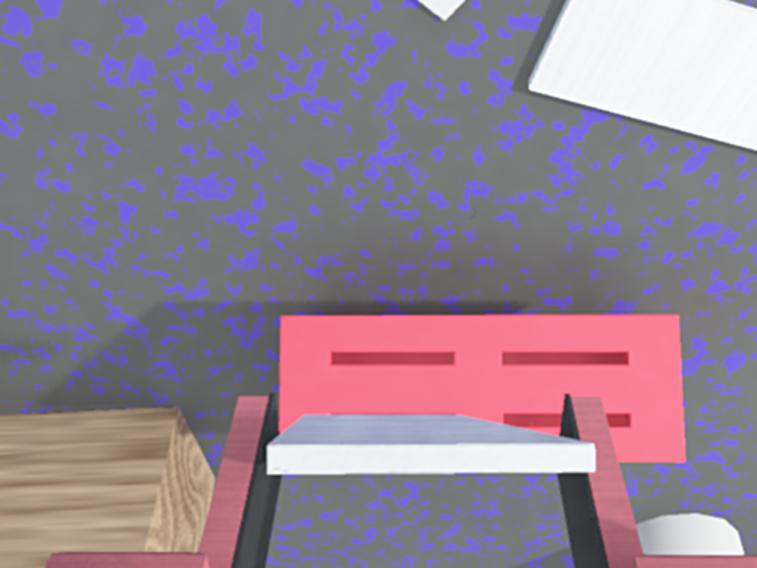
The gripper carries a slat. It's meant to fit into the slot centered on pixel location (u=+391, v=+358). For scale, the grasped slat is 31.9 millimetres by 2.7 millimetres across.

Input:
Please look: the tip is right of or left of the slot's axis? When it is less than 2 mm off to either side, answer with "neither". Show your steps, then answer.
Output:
Tip at (381, 421), slot at (391, 358)
Gap along the axis ≈ 44.9 mm
Pushed straight in, it lands at (389, 416)
Its miss has a component of 2.3 px left
Scale that way ≈ 3.83 px/mm
Offset = 2.3 / 3.83 = 0.6 mm
Answer: neither
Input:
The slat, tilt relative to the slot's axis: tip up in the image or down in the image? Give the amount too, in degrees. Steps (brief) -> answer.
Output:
Tip at (381, 421)
50 mm back along its center line: (400, 434)
If it were straight, that would be at (366, 430)
The difference has a component of 4.5 px down in the image
At about 6.98 px/mm, that's 4.5 / 6.98 = 0.6 mm
Its back end leans asin(0.6 / 50) = 1° that way, so its tip points up in the image
Answer: 1 degree up
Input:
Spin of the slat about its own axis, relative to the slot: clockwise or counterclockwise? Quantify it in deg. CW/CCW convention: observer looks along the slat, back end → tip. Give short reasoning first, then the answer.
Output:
Across its tip, its midline runs from (381, 427) to (381, 414)
Matched to the slot, that would run from (381, 427) to (381, 414)
So it's rolled about 0°
Answer: 0 degrees
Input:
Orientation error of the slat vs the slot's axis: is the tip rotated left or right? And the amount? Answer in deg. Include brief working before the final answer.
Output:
Tip at (381, 421)
50 mm back along its center line: (400, 434)
If it were straight, that would be at (366, 430)
The difference has a component of 34.2 px right
At about 6.87 px/mm, that's 34.2 / 6.87 = 5.0 mm
Its back end leans asin(5.0 / 50) = 6° that way, so its tip points left
Answer: 6 degrees left
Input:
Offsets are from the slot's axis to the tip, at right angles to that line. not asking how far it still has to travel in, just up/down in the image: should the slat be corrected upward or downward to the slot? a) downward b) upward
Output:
b
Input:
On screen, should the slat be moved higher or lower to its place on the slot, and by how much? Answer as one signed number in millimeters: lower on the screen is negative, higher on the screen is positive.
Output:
+15.0 mm
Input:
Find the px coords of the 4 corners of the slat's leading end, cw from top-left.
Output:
(303, 414), (458, 414), (458, 427), (303, 428)
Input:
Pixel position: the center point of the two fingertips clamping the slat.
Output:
(419, 429)
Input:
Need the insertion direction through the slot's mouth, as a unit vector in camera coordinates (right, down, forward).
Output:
[0.02, 0.14, 0.99]
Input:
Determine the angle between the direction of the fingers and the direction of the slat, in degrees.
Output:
42
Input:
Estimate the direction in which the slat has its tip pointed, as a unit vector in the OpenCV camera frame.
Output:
[-0.08, 0.13, 0.99]
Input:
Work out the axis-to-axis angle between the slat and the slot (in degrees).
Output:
6
